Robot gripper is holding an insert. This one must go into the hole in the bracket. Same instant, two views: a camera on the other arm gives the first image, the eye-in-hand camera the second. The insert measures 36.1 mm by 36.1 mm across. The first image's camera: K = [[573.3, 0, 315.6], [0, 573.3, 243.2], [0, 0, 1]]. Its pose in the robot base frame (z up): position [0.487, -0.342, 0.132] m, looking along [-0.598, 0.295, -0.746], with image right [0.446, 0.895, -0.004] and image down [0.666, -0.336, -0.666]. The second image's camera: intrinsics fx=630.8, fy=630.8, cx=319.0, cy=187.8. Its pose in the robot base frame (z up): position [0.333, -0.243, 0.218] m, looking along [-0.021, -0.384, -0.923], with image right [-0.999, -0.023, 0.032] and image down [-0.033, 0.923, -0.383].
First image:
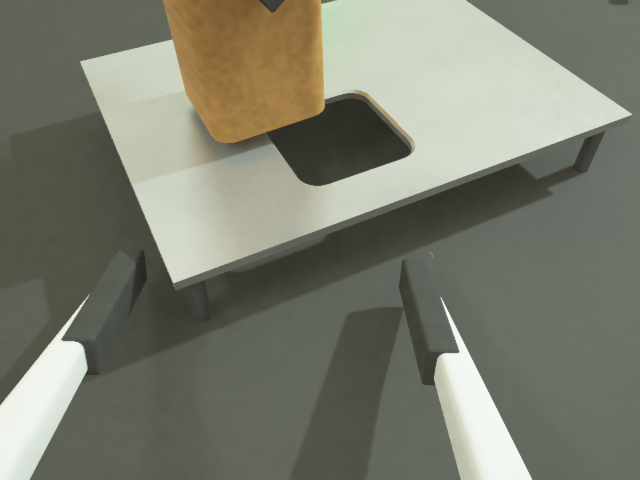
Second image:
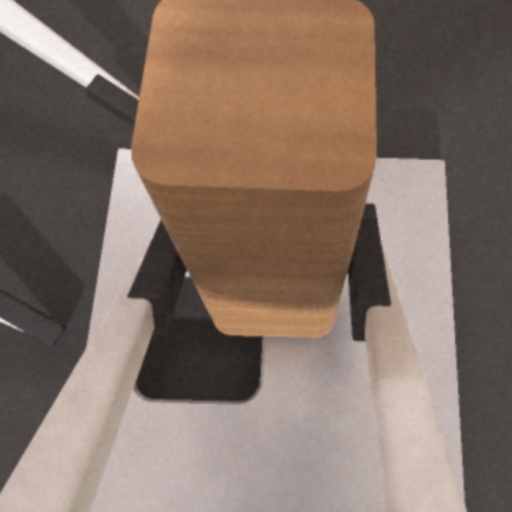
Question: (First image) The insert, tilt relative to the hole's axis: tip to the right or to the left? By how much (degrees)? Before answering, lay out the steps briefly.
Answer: Tip at (253, 97)
30 mm back along its center line: (240, 3)
If it were straight, that would be at (244, 3)
The difference has a component of 4.0 px to the left
At about 3.68 px/mm, that's 4.0 / 3.68 = 1.1 mm
Its rear end leans asin(1.1 / 30) = 2° that way, so its tip points to the right
=> right, 2°

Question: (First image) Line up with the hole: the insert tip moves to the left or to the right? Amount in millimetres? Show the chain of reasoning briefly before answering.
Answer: Tip at (253, 97), hole at (335, 133)
Gap along the axis ≈ 5.0 mm
Pushed straight in, it lands at (254, 110)
Its miss has a component of 79.8 px to the left
Scale that way ≈ 3.21 px/mm
Offset = 79.8 / 3.21 = 24.9 mm
=> right, 24.9 mm

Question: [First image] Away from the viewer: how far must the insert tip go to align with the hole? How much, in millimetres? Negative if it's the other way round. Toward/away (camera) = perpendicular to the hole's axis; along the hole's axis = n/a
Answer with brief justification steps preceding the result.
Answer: The first image: tip at (253, 97), hole at (335, 133)
The second image: tip at (276, 277), hole at (201, 335)
Let g be the gap along the axis, d the offset away from the first image's camera, and s the offset to the right in the first image
s ≈ -24.8 mm
In the first image it looks 10.5 mm out along the axis: 0.8 g + 0.6 d + 0.05 s = 10.5
In the second image it looks -1.6 mm out along the axis: 0.22 g - 0.9 d - 0.37 s = -1.6
Solving: g = 4.8 mm, d = 13.1 mm
=> -13.1
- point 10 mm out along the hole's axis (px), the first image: (336, 105)
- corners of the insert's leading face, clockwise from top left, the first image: (180, 85), (282, 54), (331, 110), (218, 148)
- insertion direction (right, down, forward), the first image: [0.00, 0.67, 0.75]
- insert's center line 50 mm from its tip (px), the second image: (270, 215)
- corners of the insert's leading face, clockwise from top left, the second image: (222, 220), (335, 224), (334, 338), (211, 334)
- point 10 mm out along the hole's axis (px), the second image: (196, 329)
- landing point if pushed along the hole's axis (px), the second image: (276, 281)

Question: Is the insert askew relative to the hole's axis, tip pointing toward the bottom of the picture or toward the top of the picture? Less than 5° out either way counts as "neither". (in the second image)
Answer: neither

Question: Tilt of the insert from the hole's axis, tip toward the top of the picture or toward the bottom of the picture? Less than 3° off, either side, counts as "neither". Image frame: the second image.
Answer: neither

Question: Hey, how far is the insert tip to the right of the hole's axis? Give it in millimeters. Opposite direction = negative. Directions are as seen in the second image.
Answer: 22.3
